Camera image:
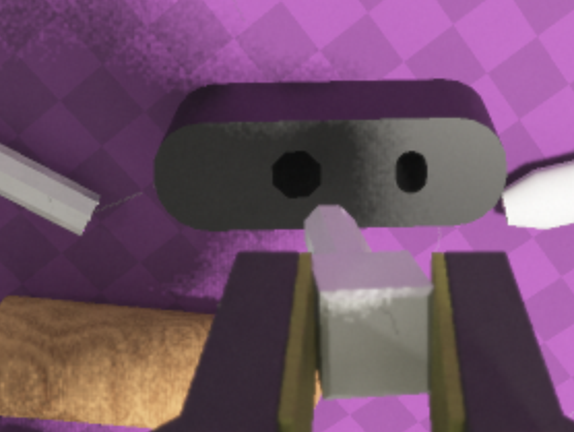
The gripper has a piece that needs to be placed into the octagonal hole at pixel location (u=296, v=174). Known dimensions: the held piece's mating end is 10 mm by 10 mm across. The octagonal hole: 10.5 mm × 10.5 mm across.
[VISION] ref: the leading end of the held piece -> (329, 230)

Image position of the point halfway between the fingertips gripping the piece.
(371, 318)

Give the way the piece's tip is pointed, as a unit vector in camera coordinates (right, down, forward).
[-0.13, -0.32, 0.94]

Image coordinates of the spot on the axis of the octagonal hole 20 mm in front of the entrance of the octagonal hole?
(292, 209)

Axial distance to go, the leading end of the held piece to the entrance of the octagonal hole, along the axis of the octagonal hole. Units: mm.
18 mm

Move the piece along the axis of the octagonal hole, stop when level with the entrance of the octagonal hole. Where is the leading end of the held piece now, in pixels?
(330, 197)

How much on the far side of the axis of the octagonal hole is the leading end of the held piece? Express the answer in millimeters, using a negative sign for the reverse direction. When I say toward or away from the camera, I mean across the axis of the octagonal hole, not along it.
+5

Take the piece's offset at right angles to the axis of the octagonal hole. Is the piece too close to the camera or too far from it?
Too far

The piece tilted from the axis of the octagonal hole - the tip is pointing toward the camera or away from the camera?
Away

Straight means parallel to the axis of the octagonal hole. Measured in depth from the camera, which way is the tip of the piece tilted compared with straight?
Away from the camera

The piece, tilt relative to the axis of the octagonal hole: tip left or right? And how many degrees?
Left, 4.8°

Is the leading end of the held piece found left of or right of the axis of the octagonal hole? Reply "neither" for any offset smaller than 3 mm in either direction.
Right

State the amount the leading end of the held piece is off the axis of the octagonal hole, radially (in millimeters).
9 mm

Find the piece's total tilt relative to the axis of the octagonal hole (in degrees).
12.6°
